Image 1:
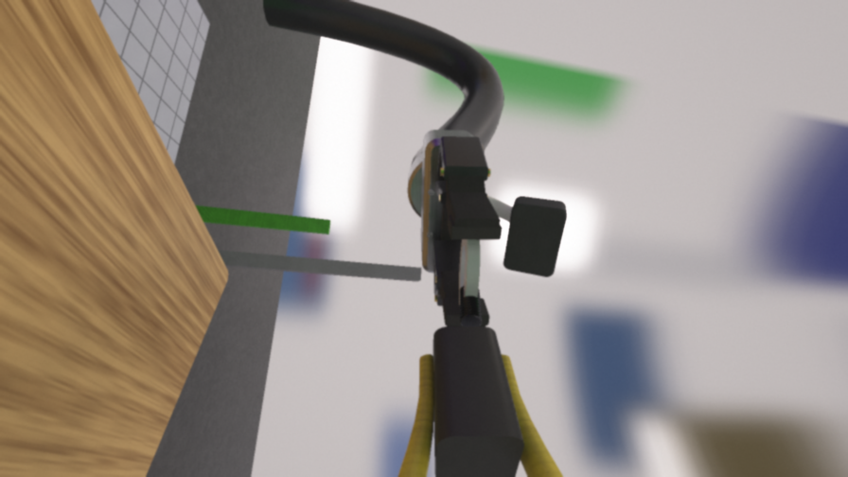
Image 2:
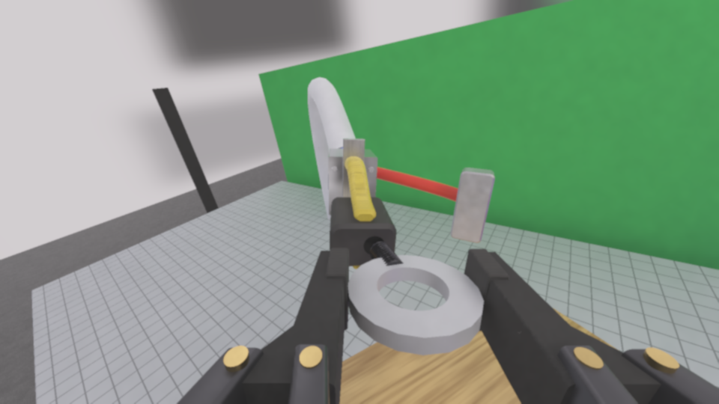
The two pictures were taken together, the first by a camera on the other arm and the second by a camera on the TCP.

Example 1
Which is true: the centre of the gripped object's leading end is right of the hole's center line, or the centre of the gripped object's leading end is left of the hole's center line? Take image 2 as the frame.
right
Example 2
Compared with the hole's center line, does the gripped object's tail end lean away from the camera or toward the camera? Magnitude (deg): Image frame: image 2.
toward, 1°
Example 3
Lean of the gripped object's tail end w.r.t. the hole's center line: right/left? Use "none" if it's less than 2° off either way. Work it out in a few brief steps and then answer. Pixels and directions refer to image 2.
Tip at (379, 250)
50 mm back along its center line: (439, 329)
If it were straight, that would be at (407, 343)
The difference has a component of 34.2 px right
At about 3.55 px/mm, that's 34.2 / 3.55 = 9.6 mm
Its tail end leans asin(9.6 / 50) = 11° that way, so its tip points left
So: right
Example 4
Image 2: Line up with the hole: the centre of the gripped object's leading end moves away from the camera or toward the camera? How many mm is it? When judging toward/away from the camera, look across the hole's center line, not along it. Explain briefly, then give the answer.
Image 2: tip at (379, 250), hole at (374, 245)
Image 1: tip at (470, 322), hole at (465, 343)
Let g be the gap along the axis, d the offset away from image 2's camera, and s the offset to the right in image 2
s ≈ 1.6 mm
In image 2 it looks 2.8 mm out along the axis: 0.51 g + 0.86 d - 0.01 s = 2.8
In image 1 it looks 8.4 mm out along the axis: 0.75 g + 0.3 d + 0.59 s = 8.4
Solving: g = 11.3 mm, d = -3.4 mm
So: away, 3.4 mm
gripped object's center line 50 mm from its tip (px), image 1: (467, 247)
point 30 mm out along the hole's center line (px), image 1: (458, 295)
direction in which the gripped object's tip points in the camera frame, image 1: [-0.07, 0.65, -0.76]
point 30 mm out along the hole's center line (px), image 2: (384, 283)
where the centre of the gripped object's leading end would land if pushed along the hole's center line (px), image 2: (375, 239)
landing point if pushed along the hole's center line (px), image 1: (474, 342)
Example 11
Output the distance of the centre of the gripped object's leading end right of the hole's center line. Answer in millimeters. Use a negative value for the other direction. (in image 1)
+3.8
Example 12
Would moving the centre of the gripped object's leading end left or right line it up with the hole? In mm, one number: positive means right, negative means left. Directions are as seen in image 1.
-3.8
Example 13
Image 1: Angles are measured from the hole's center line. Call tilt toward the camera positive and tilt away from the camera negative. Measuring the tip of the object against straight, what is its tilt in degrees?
-10°
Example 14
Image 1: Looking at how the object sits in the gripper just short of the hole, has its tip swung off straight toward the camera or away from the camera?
Its tip has swung 10° away from the camera.
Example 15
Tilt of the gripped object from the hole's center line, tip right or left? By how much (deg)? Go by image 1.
left, 6°
